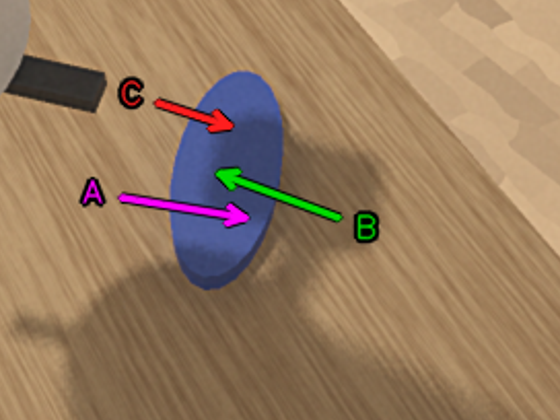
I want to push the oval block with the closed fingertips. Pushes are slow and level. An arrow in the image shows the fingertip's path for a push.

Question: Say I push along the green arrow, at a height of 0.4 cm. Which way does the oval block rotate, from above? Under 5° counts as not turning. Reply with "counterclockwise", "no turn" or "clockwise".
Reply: no turn
